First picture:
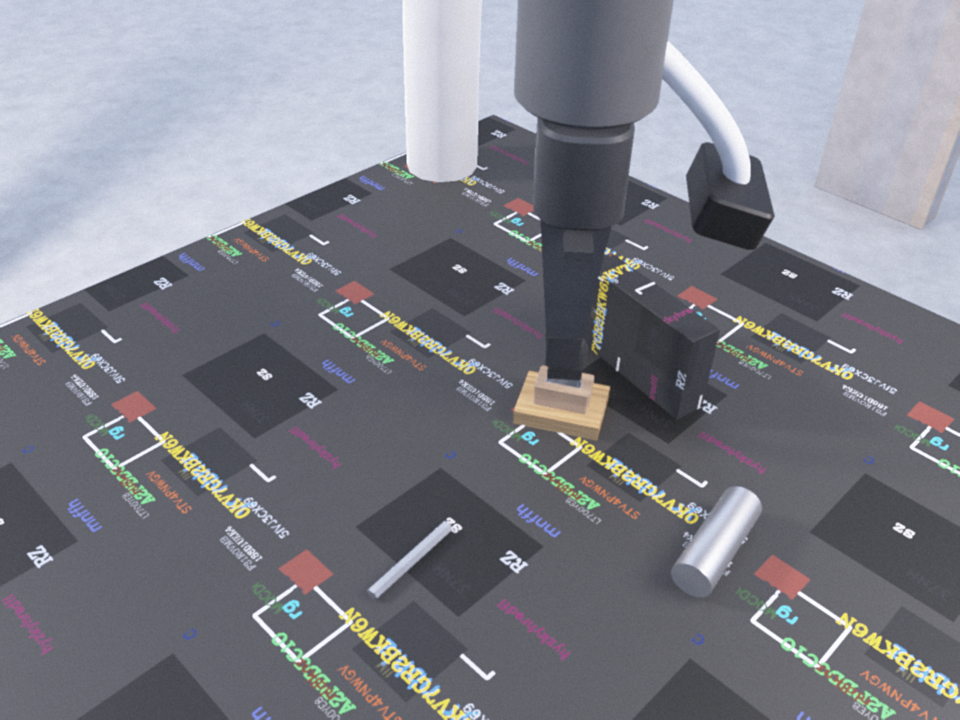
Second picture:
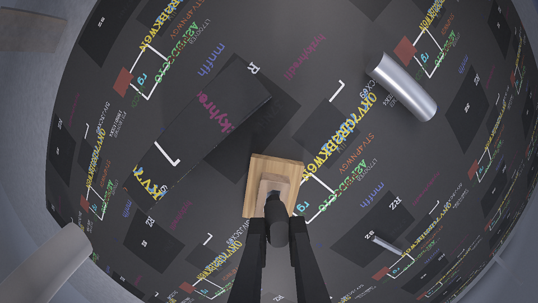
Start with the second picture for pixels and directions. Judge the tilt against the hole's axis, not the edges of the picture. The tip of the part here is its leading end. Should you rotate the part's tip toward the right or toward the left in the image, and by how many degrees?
Toward the right, 8°

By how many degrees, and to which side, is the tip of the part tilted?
8° to the left

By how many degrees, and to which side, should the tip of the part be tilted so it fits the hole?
8° to the right

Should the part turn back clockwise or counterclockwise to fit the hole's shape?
clockwise

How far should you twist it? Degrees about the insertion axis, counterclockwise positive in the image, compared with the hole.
-12
